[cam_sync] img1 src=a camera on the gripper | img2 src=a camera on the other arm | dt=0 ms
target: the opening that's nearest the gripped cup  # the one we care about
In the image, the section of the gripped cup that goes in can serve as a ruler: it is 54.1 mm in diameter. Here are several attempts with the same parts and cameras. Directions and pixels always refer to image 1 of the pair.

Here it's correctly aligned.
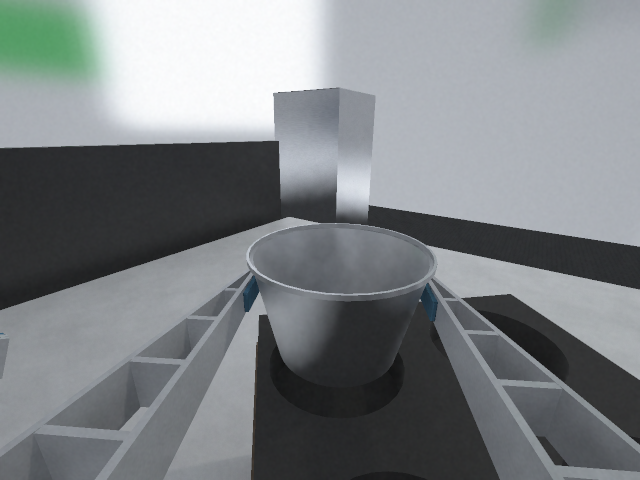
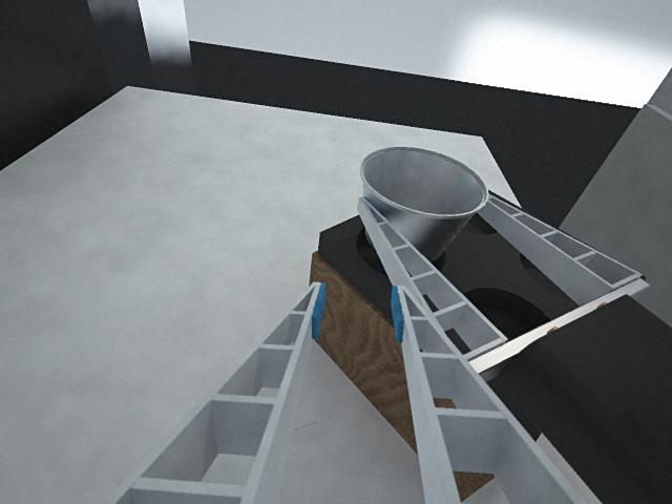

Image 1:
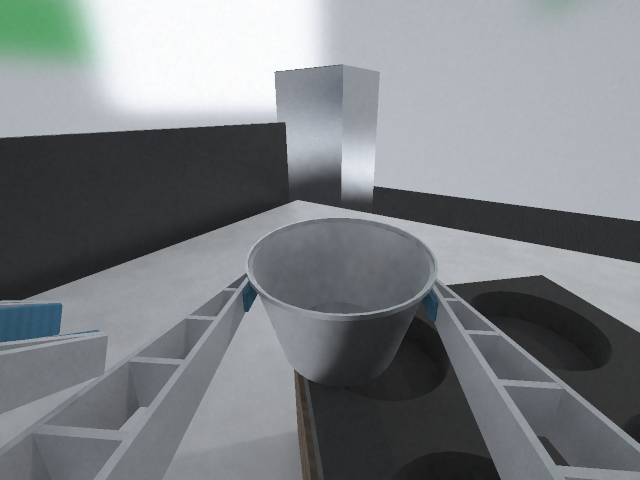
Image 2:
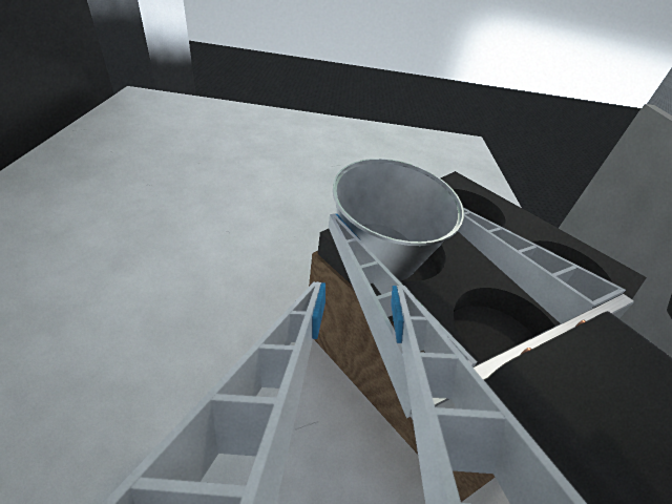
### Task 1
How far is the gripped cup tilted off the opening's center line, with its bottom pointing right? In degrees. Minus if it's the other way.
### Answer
0
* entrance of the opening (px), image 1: (379, 344)

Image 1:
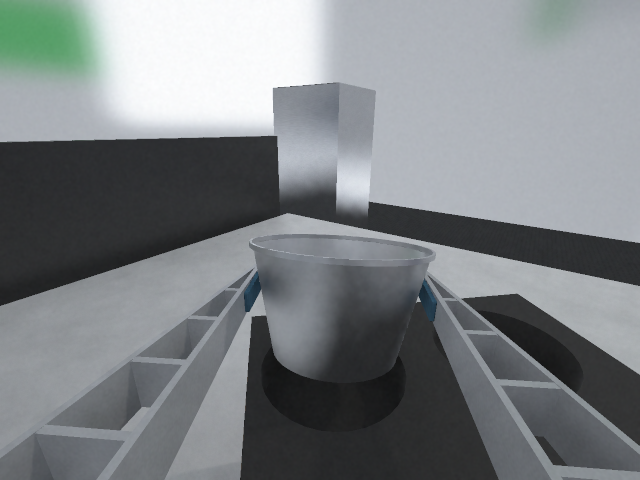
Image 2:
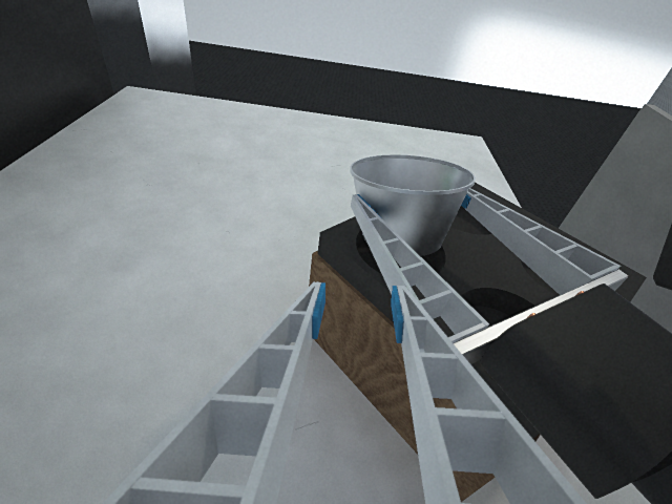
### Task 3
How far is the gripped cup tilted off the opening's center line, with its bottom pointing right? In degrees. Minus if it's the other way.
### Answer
-2
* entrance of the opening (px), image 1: (332, 365)

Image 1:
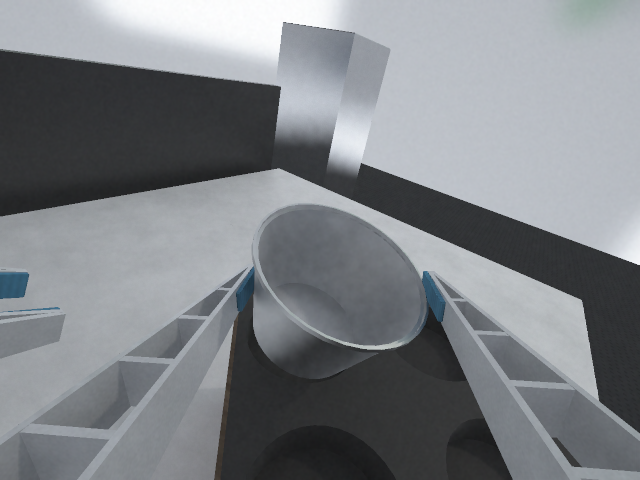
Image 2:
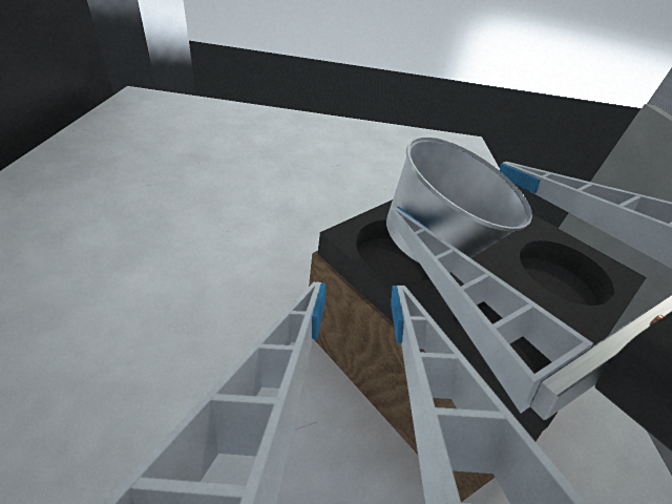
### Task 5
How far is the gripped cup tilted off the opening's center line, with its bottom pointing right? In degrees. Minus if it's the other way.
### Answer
-12
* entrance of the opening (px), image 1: (302, 333)
